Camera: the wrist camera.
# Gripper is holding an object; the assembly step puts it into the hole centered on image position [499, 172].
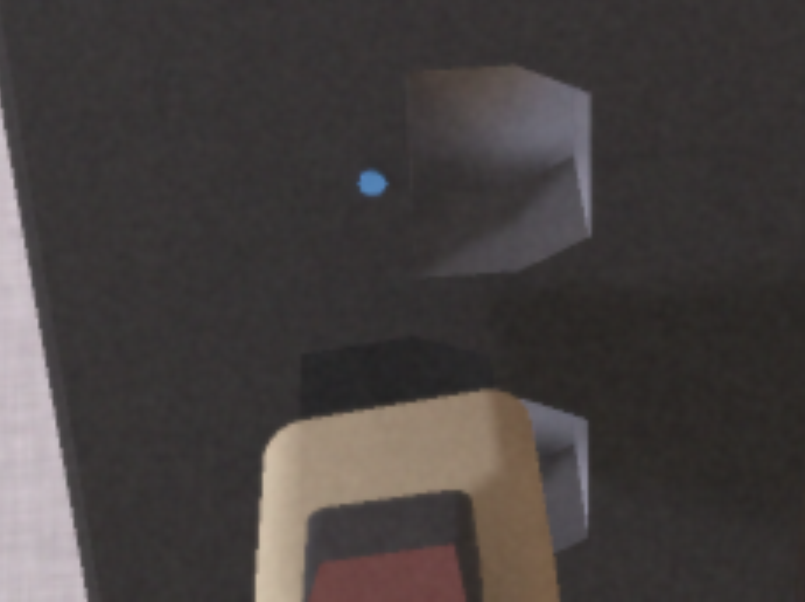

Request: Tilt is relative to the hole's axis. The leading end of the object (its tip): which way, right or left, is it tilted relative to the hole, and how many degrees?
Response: Left, 2.0°
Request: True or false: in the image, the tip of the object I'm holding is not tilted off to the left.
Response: False
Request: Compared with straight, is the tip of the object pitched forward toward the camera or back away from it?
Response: The tip is pitched back away from the camera.
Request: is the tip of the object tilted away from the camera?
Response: yes
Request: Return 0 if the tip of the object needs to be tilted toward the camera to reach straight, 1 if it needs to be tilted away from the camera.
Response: 0
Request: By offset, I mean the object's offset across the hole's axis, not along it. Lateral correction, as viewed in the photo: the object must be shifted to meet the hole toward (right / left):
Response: Right
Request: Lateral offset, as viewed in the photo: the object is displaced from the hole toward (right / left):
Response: Left
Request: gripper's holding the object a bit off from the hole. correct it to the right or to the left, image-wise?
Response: to the right
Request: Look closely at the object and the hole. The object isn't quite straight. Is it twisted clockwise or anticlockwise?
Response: anticlockwise
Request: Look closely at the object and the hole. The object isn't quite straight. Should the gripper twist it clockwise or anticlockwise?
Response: clockwise
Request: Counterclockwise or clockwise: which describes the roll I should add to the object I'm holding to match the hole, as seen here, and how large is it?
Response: Clockwise, 4.2°.
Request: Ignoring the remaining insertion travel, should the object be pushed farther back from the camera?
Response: No.
